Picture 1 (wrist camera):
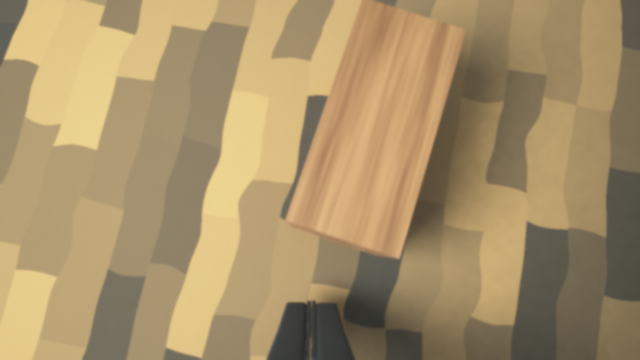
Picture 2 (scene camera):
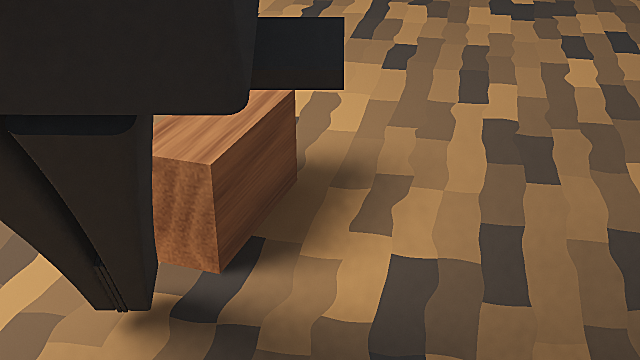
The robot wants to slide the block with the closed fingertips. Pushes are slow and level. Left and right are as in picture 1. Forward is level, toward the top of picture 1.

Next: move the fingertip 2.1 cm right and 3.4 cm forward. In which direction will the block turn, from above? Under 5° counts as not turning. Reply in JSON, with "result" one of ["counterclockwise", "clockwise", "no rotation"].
{"result": "counterclockwise"}
